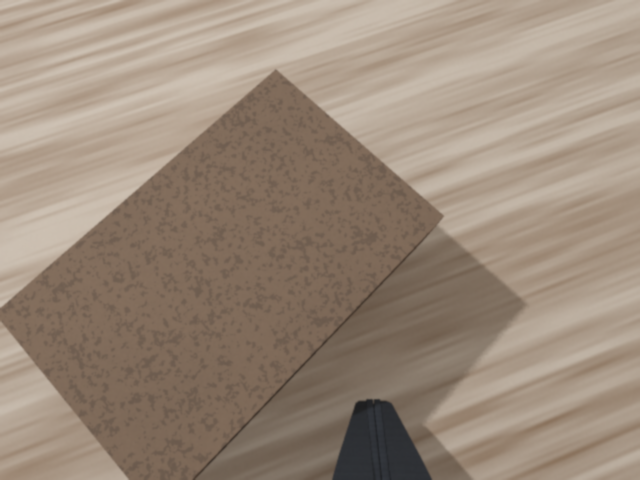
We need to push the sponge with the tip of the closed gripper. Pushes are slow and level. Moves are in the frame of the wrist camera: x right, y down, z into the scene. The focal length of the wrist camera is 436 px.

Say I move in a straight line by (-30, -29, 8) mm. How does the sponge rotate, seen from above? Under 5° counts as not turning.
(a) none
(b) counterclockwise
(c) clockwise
a
